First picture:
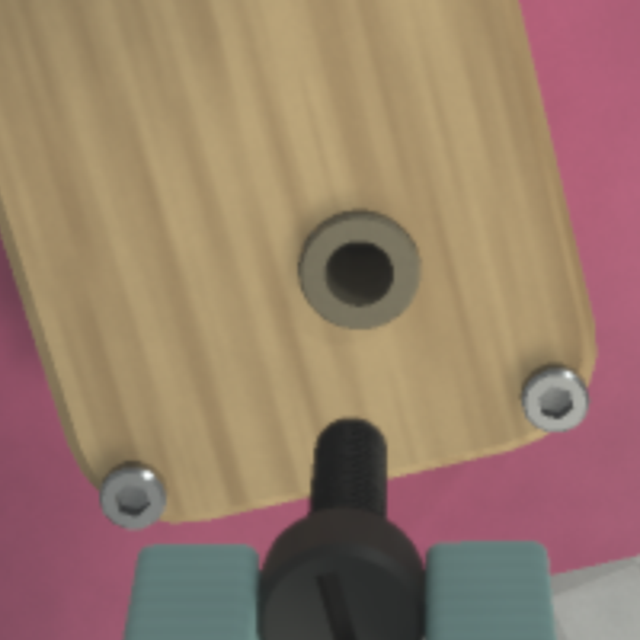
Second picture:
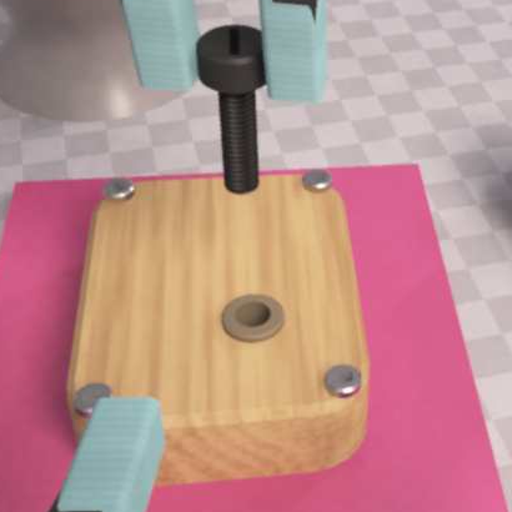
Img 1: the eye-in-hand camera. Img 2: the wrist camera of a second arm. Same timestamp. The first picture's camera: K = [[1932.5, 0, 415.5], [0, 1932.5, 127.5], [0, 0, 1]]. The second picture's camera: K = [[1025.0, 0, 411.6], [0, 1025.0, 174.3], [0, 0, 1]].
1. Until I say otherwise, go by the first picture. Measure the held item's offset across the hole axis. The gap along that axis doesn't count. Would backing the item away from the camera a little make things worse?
Yes
